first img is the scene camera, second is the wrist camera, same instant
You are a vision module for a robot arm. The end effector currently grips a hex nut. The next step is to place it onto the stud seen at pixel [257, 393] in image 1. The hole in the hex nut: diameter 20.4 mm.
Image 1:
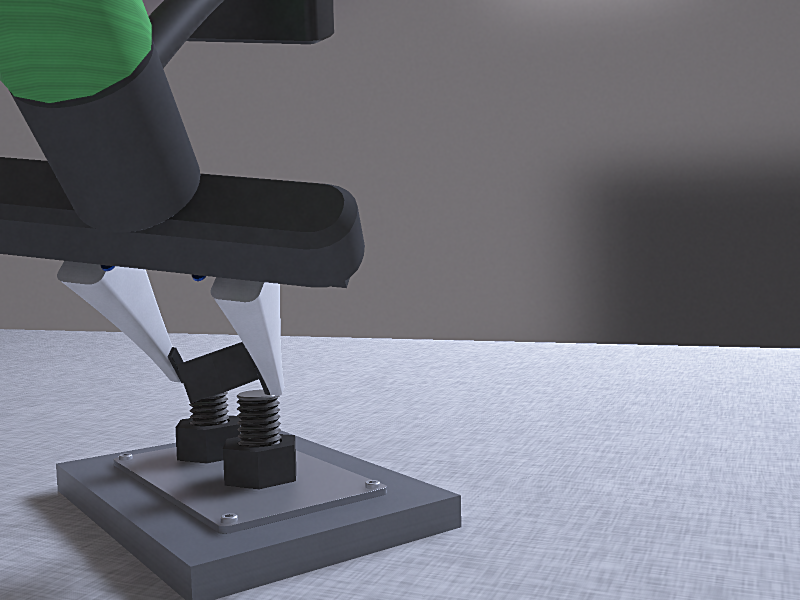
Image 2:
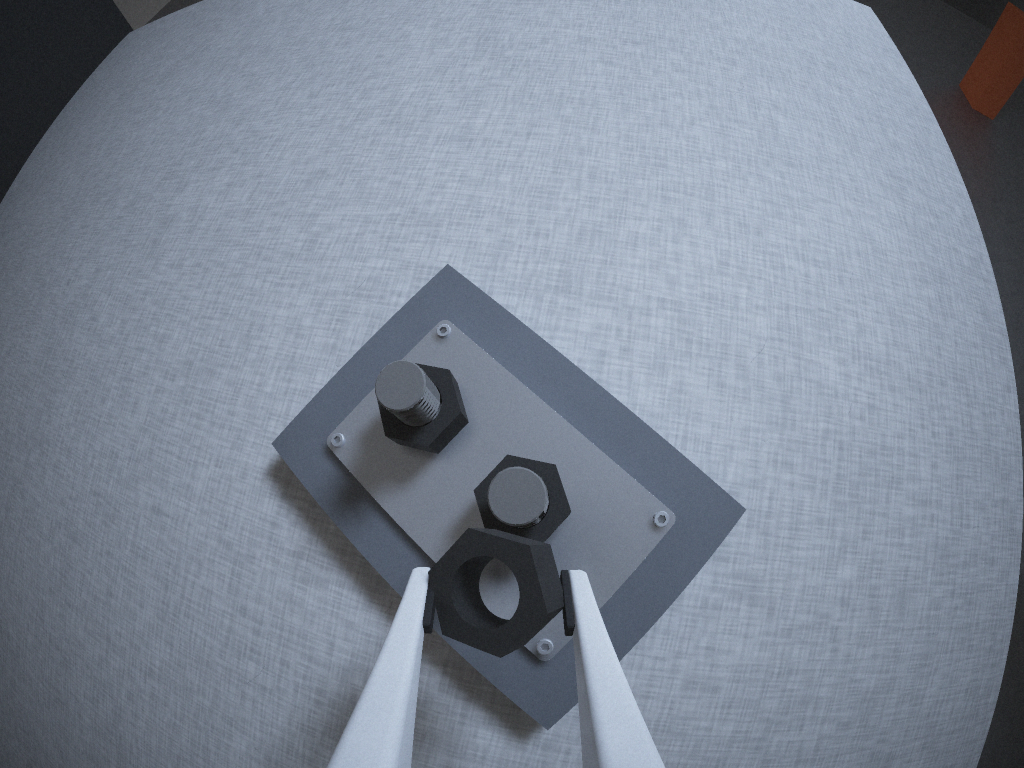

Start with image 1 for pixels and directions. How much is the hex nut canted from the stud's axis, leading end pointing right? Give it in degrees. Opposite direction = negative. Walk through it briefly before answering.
Leading end at (230, 388)
10 mm back along its center line: (222, 366)
If it were straight, that would be at (229, 365)
The difference has a component of 6.8 px left
At about 2.39 px/mm, that's 6.8 / 2.39 = 2.8 mm
Its back end leans asin(2.8 / 10) = 16° that way, so its leading end points right
Final answer: +16
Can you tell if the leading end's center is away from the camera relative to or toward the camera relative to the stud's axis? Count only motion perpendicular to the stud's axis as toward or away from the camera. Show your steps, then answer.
Leading end at (230, 388), stud at (257, 393)
Gap along the axis ≈ 7.8 mm
Pushed straight on, it lands at (230, 406)
Its miss has a component of 11.0 px toward the camera
Scale that way ≈ 0.43 px/mm
Offset = 11.0 / 0.43 = 25.6 mm
Final answer: toward
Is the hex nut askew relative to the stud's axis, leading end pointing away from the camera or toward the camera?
toward
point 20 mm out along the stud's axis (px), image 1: (255, 350)
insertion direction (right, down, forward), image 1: [0.03, 1.00, 0.08]
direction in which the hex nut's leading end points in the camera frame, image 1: [0.33, 0.94, 0.02]
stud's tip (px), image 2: (516, 496)
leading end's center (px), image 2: (509, 587)
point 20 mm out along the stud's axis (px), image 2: (510, 490)
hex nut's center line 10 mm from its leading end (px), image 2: (495, 590)
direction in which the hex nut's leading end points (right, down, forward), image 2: [0.39, 0.29, 0.87]
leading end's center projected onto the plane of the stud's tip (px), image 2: (511, 584)
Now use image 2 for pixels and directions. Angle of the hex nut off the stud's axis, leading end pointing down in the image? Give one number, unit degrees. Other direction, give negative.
0
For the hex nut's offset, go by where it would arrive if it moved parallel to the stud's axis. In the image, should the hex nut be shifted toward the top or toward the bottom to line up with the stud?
Toward the top
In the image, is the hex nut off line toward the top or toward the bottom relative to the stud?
Toward the bottom
